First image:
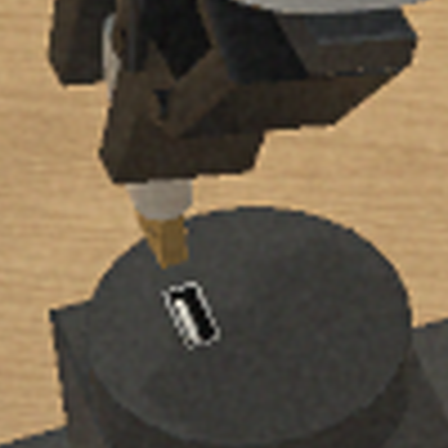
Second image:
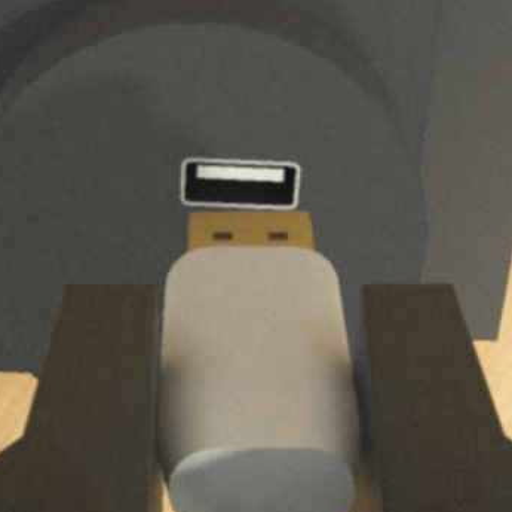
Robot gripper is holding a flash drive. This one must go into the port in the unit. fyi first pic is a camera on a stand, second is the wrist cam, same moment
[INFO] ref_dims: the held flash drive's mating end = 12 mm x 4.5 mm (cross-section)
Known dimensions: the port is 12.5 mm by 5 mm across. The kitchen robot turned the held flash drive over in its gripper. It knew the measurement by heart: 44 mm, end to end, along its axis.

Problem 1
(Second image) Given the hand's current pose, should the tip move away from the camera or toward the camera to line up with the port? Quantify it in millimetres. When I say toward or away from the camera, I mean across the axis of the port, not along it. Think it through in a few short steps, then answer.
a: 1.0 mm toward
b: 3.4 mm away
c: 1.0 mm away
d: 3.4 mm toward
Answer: The second image: tip at (249, 230), port at (240, 183)
The first image: tip at (162, 240), port at (191, 315)
Let g be the gap along the axis, d the offset away from the second image's camera, and s the offset to the right in the second image
s ≈ 0.7 mm
In the second image it looks 4.7 mm out along the axis: 0.42 g + 0.91 d = 4.7
In the first image it looks 12.3 mm out along the axis: 0.68 g + 0.25 d + 0.69 s = 12.3
Solving: g = 18.6 mm, d = -3.4 mm
=> b

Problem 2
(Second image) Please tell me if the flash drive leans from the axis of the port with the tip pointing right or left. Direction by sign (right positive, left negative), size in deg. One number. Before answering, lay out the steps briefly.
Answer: Tip at (249, 230)
30 mm back along its center line: (256, 393)
If it were straight, that would be at (257, 395)
The difference has a component of 0.9 px left
At about 12.11 px/mm, that's 0.9 / 12.11 = 0.1 mm
Its rear end leans asin(0.1 / 30) = 0° that way
=> 0

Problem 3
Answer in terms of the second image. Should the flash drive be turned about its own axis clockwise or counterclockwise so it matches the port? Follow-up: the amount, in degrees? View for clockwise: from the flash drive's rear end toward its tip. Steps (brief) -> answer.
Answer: Across its tip, its midline runs from (189, 231) to (308, 230)
Matched to the port, that would run from (189, 228) to (308, 233)
So it's rolled about 3° counterclockwise
=> Clockwise, 3 degrees

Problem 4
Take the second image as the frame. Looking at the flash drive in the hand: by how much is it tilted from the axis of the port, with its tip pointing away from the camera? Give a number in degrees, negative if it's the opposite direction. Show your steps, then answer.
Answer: Tip at (249, 230)
30 mm back along its center line: (256, 393)
If it were straight, that would be at (257, 395)
The difference has a component of 2.6 px toward the camera
At about 10.15 px/mm, that's 2.6 / 10.15 = 0.3 mm
Its rear end leans asin(0.3 / 30) = 1° that way, so its tip points away from the camera
=> 1

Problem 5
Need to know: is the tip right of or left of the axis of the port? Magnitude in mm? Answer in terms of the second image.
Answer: Right, 0.7 mm

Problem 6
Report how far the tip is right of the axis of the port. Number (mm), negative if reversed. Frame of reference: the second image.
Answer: 0.7
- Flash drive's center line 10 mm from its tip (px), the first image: (157, 196)
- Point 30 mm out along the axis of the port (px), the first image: (178, 185)
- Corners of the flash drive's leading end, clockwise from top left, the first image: (136, 219), (162, 211), (189, 261), (162, 269)
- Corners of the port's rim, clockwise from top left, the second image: (185, 160), (297, 165), (293, 206), (183, 201)
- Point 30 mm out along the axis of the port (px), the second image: (245, 318)
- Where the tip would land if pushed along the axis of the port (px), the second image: (245, 155)
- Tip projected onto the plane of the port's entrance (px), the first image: (170, 319)

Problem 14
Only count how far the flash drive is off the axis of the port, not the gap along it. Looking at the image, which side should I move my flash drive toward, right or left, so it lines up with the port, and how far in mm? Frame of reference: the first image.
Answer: Right, 3.5 mm

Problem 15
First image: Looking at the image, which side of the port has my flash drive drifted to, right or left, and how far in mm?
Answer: Left, 3.5 mm

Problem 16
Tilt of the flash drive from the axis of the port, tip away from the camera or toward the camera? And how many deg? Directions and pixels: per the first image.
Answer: 0 degrees
